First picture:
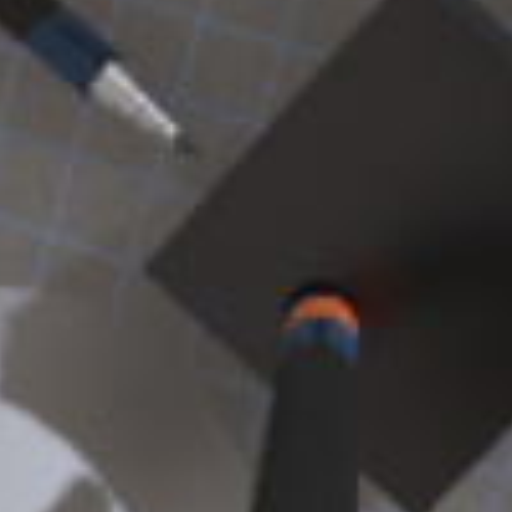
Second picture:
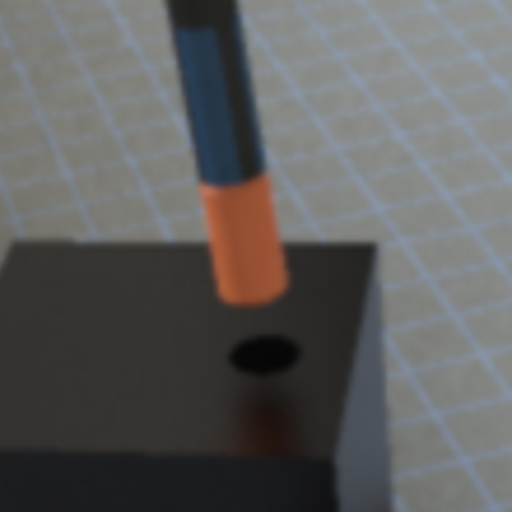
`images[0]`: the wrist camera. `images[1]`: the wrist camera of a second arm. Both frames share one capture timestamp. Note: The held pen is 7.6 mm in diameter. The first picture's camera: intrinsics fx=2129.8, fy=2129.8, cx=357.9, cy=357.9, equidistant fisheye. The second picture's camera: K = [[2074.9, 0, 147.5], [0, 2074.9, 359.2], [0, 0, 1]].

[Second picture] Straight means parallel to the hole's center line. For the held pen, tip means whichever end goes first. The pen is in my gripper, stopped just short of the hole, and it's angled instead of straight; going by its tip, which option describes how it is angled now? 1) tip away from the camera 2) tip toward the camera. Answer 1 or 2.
2
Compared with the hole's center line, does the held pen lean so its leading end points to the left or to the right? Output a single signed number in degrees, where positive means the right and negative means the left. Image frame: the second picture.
+4
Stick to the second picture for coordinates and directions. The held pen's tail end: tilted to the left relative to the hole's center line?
Yes
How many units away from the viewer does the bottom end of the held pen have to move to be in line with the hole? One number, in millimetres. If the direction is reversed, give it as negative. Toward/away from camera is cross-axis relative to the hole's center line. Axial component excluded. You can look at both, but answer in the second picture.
-1.2
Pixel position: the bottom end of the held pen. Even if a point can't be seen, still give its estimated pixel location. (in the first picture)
[321, 328]
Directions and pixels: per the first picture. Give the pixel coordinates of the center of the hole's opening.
[319, 315]
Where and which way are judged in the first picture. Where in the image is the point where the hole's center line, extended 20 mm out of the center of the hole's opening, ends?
[291, 345]
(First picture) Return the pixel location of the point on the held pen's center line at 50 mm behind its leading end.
[313, 415]
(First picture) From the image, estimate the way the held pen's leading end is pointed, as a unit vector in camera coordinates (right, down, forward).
[0.00, -0.17, 0.99]
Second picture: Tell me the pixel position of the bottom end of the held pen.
[255, 295]
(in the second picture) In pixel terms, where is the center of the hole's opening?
[265, 355]
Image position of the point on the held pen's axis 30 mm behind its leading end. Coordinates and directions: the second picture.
[209, 42]
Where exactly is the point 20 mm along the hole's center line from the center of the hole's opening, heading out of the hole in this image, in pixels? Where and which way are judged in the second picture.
[250, 201]
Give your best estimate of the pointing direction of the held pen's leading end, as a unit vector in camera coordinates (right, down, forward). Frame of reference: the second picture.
[0.18, 0.87, 0.45]
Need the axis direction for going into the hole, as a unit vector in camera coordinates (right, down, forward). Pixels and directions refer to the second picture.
[0.11, 0.82, 0.56]
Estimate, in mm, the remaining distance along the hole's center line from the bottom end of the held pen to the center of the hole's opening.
7.3 mm
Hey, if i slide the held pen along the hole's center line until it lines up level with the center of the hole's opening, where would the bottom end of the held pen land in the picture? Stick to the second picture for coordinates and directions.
[260, 349]
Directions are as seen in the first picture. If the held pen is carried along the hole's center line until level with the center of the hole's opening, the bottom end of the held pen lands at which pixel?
[331, 318]
